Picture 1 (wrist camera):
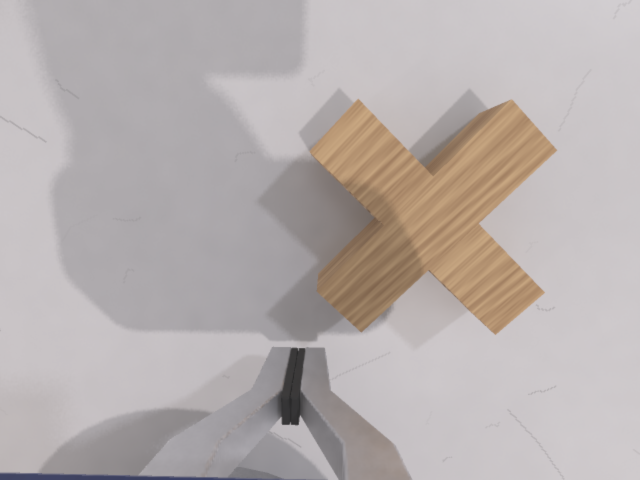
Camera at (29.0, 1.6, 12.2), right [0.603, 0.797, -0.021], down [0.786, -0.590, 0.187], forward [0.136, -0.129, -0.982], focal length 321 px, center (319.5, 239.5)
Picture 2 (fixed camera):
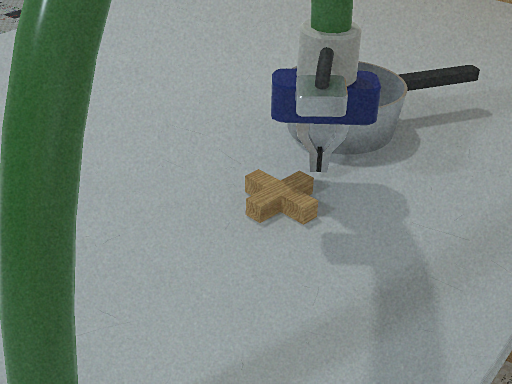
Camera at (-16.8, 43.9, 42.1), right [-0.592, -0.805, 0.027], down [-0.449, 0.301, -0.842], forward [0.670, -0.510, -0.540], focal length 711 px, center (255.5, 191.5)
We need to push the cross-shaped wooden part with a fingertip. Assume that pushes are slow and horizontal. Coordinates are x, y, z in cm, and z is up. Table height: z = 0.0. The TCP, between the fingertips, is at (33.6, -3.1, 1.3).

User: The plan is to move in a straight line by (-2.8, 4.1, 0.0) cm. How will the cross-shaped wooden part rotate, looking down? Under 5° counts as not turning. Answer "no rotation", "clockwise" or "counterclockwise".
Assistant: clockwise

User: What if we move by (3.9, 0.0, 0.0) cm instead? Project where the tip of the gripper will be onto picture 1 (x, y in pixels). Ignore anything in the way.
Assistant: (360, 433)

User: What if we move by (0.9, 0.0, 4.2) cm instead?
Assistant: (306, 477)

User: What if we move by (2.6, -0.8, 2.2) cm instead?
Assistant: (324, 471)
